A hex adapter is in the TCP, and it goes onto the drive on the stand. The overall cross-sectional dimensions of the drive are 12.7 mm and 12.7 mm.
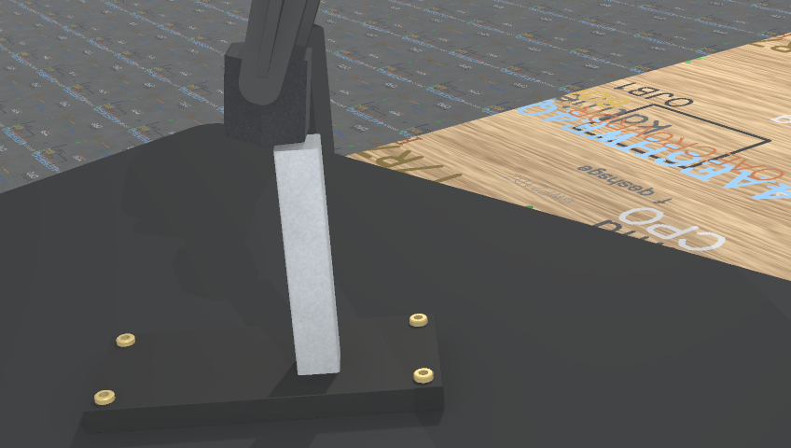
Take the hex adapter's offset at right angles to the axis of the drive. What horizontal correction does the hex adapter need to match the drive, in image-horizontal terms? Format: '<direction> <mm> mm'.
right 8.1 mm
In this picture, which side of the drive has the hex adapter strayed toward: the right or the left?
It has strayed toward the left.
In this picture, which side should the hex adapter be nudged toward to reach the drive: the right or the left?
It should be nudged toward the right.
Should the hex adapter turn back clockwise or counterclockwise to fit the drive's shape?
counterclockwise
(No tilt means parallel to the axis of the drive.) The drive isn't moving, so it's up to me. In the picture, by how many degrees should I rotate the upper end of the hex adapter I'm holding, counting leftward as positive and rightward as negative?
7°
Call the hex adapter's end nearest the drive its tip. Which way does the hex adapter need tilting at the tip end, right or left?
Right
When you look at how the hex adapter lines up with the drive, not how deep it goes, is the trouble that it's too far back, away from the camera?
Yes
